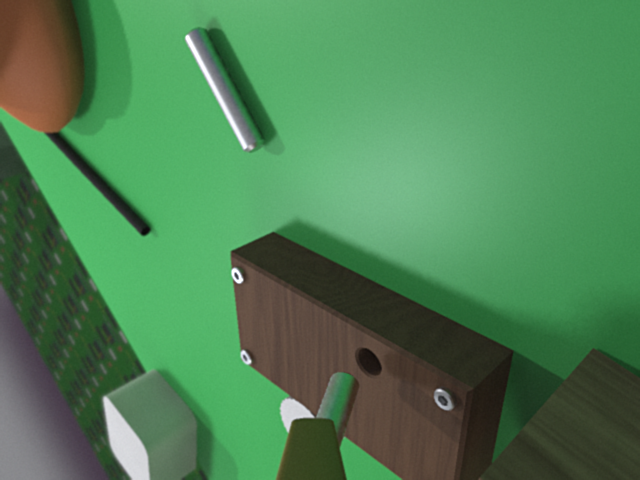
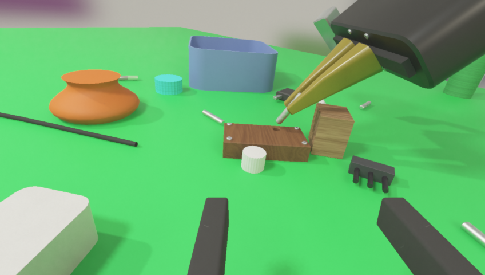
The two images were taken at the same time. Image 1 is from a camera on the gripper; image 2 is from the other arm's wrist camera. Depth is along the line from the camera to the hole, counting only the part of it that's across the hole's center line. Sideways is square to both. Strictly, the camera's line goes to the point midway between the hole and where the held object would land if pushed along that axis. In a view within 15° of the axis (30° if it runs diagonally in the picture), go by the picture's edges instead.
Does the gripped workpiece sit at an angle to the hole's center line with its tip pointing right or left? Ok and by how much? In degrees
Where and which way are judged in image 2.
Left, 28°
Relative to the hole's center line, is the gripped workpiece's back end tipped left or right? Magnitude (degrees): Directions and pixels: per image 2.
Right, 28°
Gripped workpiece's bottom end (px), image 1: [346, 379]
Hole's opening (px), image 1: [368, 362]
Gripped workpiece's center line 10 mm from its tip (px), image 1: [334, 412]
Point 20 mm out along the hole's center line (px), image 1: [311, 405]
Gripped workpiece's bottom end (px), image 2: [277, 122]
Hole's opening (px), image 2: [276, 129]
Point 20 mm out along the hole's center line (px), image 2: [279, 112]
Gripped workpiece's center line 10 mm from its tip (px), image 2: [283, 115]
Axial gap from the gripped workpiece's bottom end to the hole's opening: 8.1 mm
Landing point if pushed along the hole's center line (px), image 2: [276, 129]
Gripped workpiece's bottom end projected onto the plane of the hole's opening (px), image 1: [368, 362]
